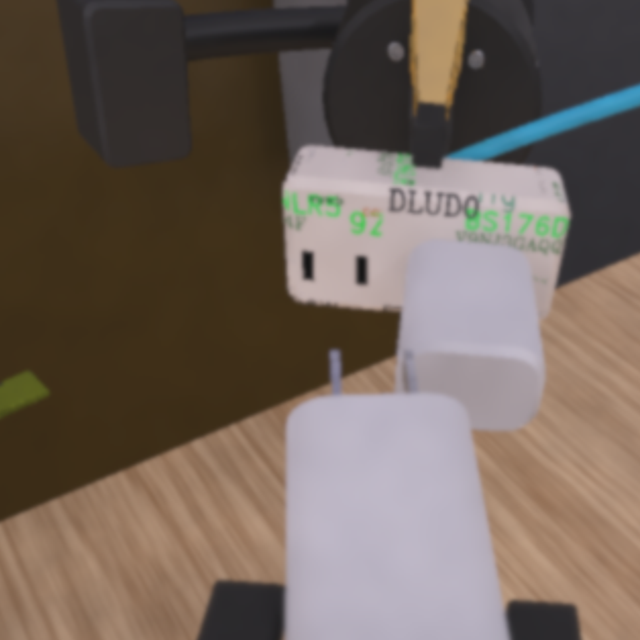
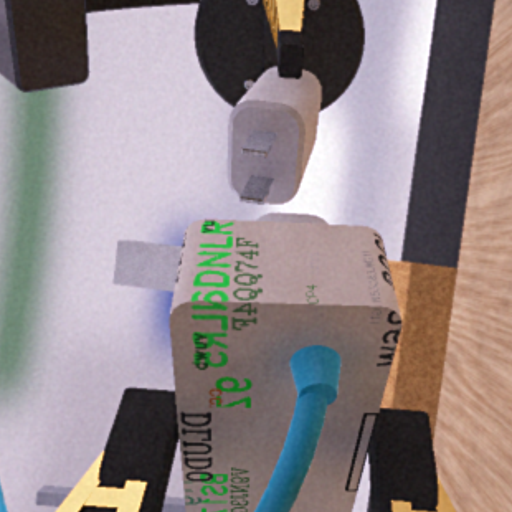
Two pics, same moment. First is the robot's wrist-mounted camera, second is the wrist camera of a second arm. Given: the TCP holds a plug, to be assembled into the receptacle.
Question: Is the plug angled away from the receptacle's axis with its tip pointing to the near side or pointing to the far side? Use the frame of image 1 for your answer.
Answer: near side
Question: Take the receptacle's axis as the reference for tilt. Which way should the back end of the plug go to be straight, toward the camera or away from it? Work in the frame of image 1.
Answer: Toward the camera, by 9°.
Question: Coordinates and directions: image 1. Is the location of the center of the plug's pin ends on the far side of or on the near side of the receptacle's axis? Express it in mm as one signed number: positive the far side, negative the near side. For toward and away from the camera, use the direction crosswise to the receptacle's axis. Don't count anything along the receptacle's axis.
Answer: -12.3
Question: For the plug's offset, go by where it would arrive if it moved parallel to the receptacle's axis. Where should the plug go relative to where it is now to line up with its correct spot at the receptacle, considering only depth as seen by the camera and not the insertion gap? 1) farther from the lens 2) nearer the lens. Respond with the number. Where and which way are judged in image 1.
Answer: 1
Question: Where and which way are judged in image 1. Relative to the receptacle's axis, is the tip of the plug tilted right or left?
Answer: left
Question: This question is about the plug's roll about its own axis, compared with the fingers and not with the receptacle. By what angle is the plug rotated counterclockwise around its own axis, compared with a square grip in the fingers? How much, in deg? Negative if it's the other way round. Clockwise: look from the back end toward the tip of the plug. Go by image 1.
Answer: -1
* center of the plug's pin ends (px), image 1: [371, 361]
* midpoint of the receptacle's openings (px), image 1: [335, 268]
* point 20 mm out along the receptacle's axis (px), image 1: [323, 312]
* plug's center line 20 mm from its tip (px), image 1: [379, 451]
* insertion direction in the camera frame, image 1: [0.01, -0.67, 0.74]
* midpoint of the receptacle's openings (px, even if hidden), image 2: [308, 272]
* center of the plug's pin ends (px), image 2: [252, 177]
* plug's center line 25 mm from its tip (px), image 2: [270, 145]
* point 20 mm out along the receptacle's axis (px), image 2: [303, 206]
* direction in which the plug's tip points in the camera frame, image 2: [-0.12, 0.51, -0.85]
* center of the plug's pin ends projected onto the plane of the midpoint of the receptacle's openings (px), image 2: [246, 323]
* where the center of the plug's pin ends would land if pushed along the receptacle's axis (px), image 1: [391, 232]
